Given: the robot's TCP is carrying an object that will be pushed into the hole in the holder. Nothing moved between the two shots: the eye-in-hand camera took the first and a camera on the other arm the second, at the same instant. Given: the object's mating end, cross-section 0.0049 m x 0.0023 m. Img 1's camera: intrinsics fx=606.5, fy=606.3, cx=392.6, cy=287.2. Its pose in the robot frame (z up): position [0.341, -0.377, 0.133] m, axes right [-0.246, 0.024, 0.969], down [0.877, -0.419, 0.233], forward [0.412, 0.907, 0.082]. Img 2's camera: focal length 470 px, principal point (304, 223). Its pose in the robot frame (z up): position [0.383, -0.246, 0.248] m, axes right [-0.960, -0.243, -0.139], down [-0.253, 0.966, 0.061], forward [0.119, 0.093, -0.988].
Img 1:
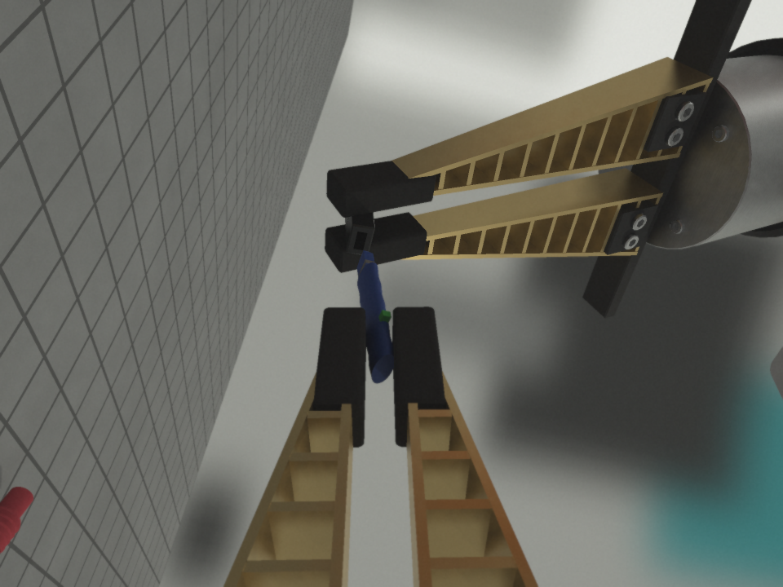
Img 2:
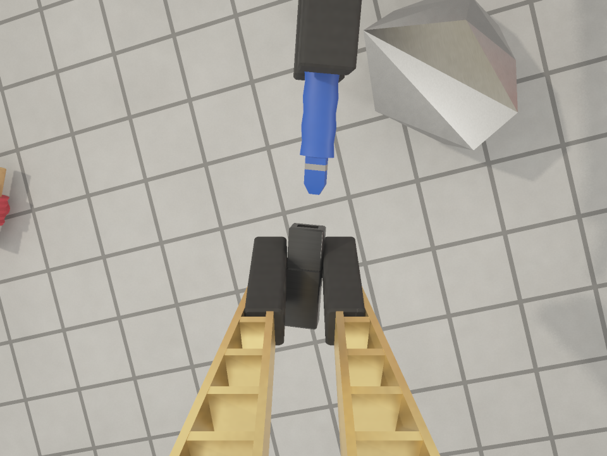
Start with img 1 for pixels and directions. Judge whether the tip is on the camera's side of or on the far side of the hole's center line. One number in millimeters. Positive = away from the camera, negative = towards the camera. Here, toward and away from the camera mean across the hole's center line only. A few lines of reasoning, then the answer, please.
Img 1: tip at (363, 255), hole at (360, 241)
Img 2: tip at (314, 193), hole at (307, 226)
Let g be the gap along the axis, d the offset away from img 1's camera, and s the offset to the right in img 1
s ≈ 0.6 mm
In img 1 it looks 3.4 mm out along the axis: 0.52 g + 0.85 d = 3.4
In img 2 it looks 7.8 mm out along the axis: 0.98 g - 0.03 d - 0.22 s = 7.8
Solving: g = 8.1 mm, d = -0.9 mm
Answer: -0.9
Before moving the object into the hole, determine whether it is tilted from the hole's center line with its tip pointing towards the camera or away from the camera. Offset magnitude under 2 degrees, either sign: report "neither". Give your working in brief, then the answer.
If it were straight, the object would be seen about 33° from end-on
It's seen about 34° from end-on
Its rear end leans 34 - 33 = 1° away from the camera, so its tip points towards the camera
Answer: neither
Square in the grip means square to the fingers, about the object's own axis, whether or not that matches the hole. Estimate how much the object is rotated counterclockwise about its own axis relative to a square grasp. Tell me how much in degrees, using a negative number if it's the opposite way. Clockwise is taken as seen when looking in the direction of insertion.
-21
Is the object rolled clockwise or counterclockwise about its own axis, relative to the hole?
clockwise
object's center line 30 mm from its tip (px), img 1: (377, 337)
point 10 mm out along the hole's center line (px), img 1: (361, 263)
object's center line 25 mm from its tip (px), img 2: (321, 84)
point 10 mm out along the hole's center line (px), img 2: (310, 185)
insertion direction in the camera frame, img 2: [-0.06, 0.97, 0.21]
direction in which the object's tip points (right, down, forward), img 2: [-0.06, 0.96, 0.27]
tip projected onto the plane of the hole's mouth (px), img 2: (312, 227)
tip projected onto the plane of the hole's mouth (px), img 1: (362, 237)
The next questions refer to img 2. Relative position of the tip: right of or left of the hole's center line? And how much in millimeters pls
right, 1.1 mm
